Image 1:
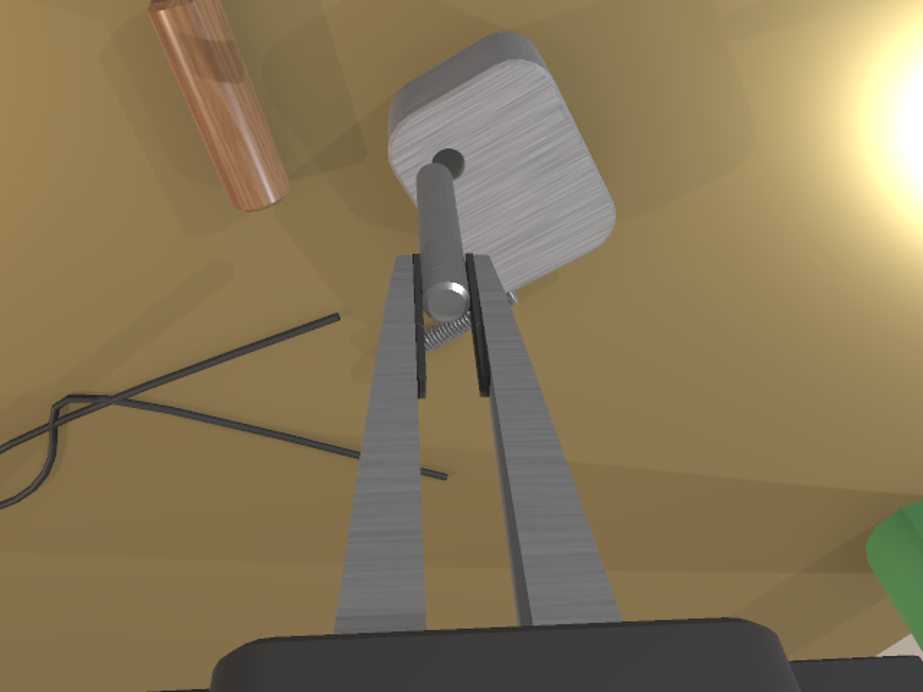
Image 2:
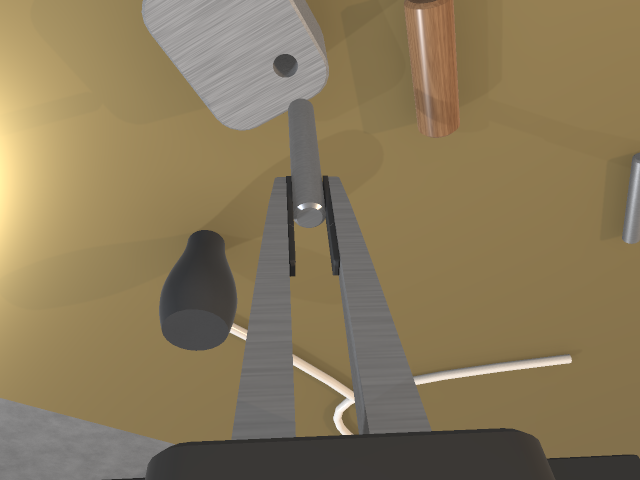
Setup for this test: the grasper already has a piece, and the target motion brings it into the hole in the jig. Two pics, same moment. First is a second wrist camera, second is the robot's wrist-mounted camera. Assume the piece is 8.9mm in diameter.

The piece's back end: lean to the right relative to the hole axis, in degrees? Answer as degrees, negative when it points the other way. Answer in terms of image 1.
0
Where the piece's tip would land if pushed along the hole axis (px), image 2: [298, 79]
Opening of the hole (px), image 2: [285, 65]
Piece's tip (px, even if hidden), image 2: [300, 108]
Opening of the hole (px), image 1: [448, 164]
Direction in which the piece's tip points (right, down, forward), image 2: [-0.07, -0.67, 0.74]
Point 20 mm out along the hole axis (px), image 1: [452, 195]
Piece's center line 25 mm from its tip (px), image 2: [303, 148]
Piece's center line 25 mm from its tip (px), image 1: [438, 223]
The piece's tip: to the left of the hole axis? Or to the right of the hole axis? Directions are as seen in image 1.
Left
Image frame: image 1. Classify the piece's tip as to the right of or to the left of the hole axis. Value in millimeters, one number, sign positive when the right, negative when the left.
-4
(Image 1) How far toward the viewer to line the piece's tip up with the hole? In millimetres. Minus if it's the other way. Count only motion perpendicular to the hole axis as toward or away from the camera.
-6
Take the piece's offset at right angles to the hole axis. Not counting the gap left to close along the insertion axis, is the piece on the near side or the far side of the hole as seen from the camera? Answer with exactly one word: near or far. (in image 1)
near
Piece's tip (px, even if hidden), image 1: [434, 178]
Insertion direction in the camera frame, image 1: [-0.07, -0.57, 0.82]
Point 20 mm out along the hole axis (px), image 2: [286, 91]
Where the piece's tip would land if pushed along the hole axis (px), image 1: [430, 145]
